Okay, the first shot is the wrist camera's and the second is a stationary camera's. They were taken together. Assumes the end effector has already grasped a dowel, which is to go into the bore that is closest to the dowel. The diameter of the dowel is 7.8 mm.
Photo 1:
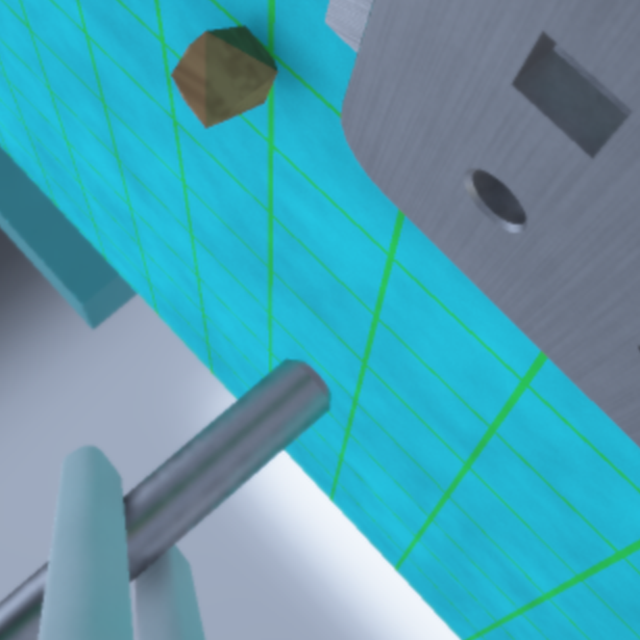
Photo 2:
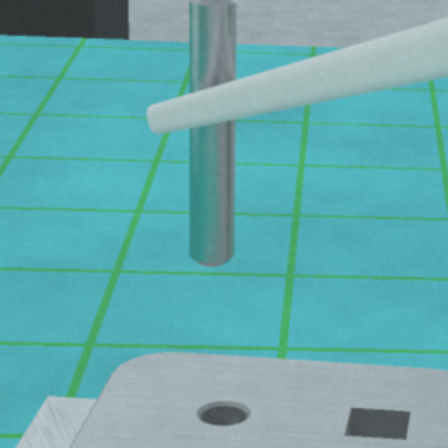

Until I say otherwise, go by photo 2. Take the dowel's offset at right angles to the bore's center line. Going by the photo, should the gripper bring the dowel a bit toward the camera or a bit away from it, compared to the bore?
A bit away from the camera, 1.4 mm.

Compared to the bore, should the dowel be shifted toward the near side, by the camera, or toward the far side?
Toward the far side, 1.4 mm.

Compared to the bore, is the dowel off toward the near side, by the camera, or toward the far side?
Toward the near side, 1.4 mm.

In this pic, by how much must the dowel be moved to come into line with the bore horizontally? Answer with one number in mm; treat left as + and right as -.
-2.2 mm

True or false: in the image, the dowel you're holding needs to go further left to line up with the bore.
False
